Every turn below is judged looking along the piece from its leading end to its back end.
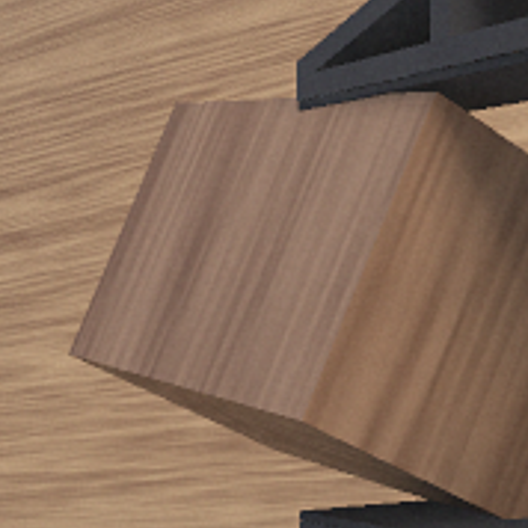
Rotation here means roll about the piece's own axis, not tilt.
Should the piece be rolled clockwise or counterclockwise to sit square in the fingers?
Clockwise
